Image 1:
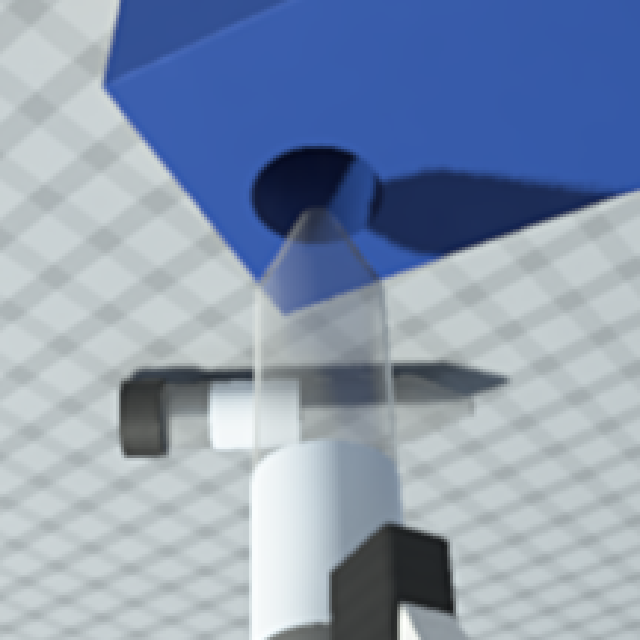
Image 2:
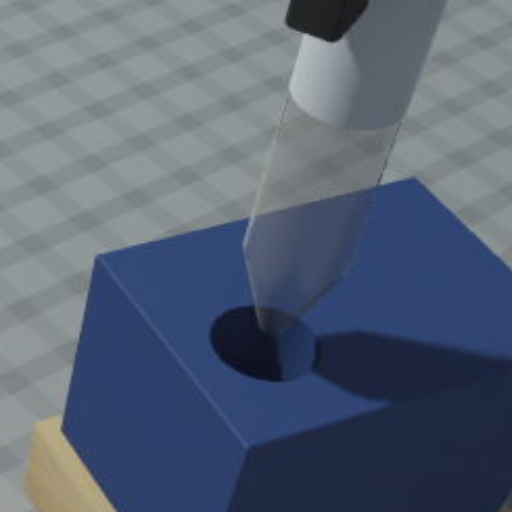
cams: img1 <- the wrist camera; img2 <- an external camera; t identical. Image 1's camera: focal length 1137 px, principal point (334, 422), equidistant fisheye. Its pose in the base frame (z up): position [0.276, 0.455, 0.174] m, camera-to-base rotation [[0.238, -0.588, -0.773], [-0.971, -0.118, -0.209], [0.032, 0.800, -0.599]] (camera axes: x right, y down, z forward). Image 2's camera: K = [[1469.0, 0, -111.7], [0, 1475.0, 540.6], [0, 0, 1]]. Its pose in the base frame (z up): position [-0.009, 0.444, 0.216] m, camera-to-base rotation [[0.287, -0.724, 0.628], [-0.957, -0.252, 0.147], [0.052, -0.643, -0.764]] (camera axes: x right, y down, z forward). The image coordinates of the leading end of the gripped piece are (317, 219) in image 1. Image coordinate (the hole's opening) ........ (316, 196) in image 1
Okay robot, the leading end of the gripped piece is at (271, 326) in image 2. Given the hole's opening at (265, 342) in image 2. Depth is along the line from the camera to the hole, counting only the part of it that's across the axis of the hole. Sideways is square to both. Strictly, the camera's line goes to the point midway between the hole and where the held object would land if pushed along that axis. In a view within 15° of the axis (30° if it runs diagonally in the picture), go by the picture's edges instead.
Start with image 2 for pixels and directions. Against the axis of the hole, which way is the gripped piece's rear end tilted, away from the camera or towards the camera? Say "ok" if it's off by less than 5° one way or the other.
ok
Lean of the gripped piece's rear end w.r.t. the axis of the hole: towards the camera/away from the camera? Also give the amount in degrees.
0°
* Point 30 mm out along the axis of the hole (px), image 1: (322, 371)
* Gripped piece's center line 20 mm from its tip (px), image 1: (321, 333)
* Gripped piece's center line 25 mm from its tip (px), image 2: (315, 195)
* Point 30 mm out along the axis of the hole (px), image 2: (317, 186)
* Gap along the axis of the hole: 4 mm
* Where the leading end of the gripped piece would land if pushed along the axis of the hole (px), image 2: (265, 344)
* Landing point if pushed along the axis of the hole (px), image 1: (317, 199)
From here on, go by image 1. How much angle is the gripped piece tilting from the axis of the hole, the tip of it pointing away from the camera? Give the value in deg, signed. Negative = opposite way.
0
